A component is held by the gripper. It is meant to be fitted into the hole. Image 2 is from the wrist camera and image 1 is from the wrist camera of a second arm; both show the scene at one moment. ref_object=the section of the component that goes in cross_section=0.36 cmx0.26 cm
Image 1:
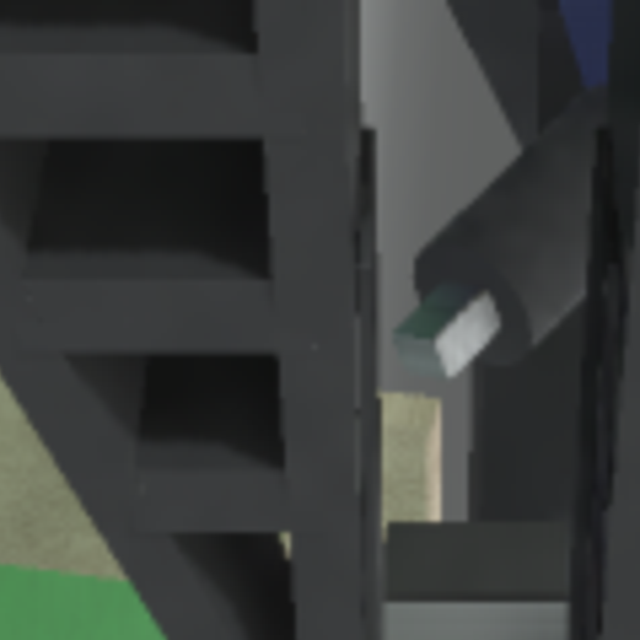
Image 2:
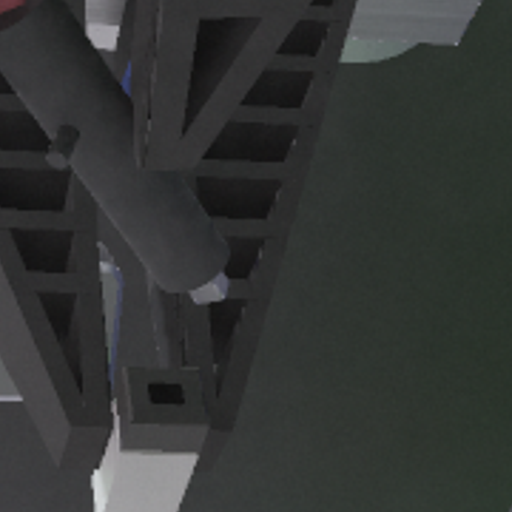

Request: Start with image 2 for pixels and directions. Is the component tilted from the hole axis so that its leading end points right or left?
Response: right
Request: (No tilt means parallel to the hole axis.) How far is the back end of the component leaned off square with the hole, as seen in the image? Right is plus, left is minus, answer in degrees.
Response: -39°
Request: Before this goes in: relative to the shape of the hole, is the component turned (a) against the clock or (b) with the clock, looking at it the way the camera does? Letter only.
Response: b
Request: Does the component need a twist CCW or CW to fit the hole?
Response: It needs a 23° twist CCW.
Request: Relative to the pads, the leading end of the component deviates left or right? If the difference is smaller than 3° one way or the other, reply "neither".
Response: right
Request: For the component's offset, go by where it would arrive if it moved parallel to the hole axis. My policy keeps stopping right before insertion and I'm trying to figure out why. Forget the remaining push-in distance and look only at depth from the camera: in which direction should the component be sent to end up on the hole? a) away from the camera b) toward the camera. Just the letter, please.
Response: b
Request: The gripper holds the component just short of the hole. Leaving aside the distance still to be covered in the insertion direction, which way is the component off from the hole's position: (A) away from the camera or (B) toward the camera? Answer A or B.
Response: A
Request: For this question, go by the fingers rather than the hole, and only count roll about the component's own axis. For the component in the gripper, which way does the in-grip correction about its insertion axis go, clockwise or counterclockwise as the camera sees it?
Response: counterclockwise
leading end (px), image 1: (419, 356)
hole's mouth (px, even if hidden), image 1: (473, 577)
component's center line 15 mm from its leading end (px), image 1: (585, 191)
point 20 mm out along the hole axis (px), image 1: (470, 329)
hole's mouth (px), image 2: (166, 393)
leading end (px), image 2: (212, 293)
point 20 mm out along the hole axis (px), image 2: (205, 272)
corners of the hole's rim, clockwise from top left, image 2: (147, 382), (181, 383), (185, 404), (150, 404)
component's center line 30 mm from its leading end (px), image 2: (67, 86)
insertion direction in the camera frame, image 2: [-0.10, 0.59, 0.80]
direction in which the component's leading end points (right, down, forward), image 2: [0.55, 0.58, 0.61]
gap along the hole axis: 13.2 mm
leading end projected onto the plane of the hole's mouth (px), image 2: (186, 370)
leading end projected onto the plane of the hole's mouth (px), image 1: (419, 526)
